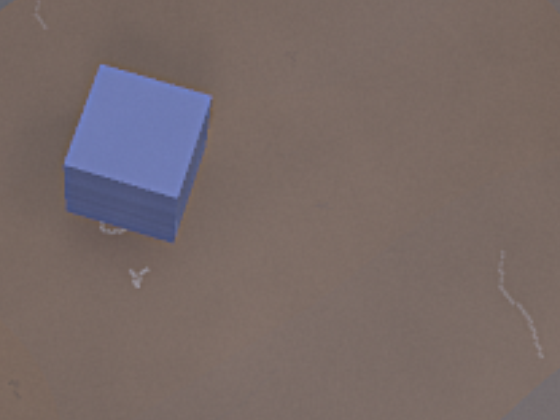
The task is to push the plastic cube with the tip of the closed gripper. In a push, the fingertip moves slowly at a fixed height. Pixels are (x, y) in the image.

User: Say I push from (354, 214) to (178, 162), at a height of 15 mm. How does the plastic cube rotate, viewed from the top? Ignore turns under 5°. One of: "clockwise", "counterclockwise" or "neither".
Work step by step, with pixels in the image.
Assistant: In the image, it goes mostly left.
The center of mass is at (137, 154). Projected to the push's height, it's at (137, 149).
The push's line passes through the center of mass.
Pushing left, through the center of mass, slides it with almost no turn.
Answer: neither
